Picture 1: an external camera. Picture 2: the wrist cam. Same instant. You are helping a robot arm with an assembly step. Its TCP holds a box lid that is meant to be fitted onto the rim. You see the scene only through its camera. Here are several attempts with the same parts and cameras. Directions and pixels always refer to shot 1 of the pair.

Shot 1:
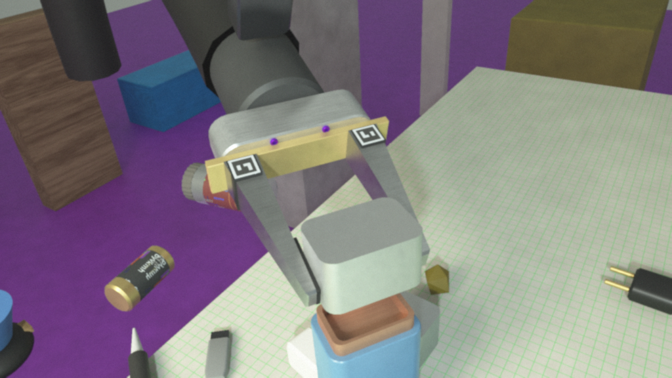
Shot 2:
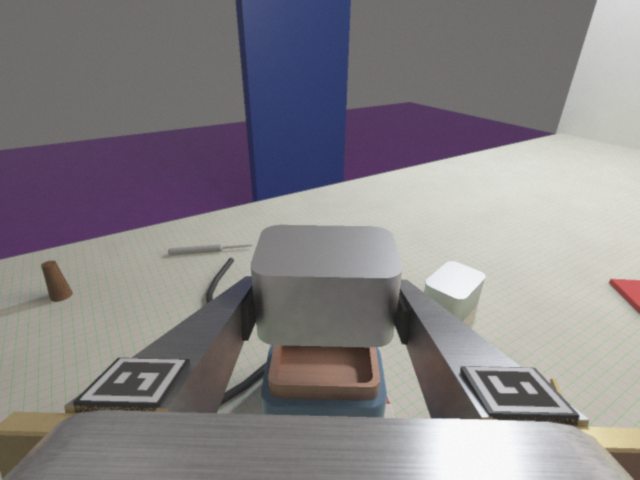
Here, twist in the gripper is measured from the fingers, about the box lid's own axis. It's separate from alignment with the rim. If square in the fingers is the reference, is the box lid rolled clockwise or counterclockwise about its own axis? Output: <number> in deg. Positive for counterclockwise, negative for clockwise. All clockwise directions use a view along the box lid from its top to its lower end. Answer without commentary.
0
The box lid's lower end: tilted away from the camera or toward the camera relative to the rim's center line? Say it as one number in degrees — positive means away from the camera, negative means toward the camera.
0
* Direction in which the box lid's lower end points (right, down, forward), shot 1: [0.06, 0.84, 0.54]

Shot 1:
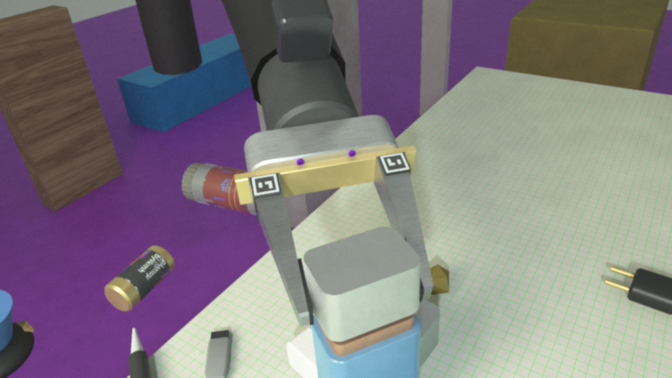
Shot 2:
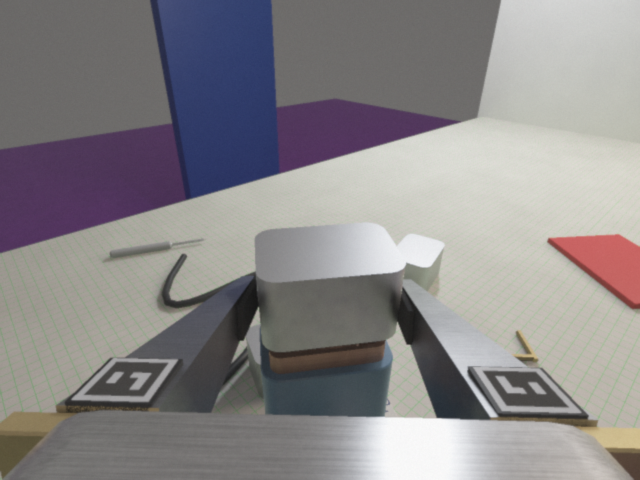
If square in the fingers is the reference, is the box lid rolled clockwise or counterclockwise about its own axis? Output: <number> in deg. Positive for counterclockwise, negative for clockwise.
11
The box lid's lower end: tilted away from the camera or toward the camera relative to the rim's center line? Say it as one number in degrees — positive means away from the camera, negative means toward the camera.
0
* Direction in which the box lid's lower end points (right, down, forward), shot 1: [0.06, 0.84, 0.53]
